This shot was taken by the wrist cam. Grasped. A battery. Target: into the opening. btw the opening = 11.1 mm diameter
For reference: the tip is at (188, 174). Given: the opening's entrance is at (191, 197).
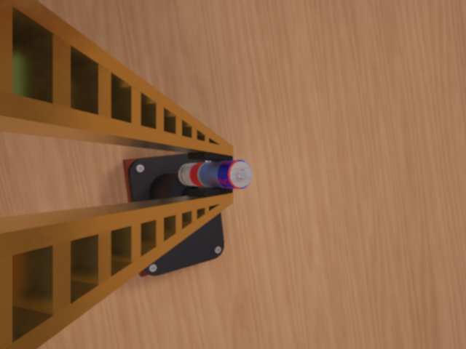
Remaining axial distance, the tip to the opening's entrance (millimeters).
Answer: 0.5 mm
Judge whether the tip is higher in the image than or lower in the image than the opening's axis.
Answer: Higher
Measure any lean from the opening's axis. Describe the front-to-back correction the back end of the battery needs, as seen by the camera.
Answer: Leaning toward the camera
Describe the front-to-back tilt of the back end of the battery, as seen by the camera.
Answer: Leaning away from the camera
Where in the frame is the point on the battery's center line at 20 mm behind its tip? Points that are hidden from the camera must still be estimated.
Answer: (208, 174)
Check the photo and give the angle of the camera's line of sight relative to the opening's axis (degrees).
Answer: 23
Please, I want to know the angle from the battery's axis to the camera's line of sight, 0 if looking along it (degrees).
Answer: 25
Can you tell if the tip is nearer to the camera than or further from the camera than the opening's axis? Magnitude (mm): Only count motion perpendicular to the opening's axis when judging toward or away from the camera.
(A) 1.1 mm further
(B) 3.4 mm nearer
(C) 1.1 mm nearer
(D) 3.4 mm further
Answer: B
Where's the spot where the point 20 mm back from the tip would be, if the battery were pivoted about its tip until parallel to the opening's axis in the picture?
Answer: (205, 175)
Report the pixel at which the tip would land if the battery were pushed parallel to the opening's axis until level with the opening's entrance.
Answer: (187, 174)
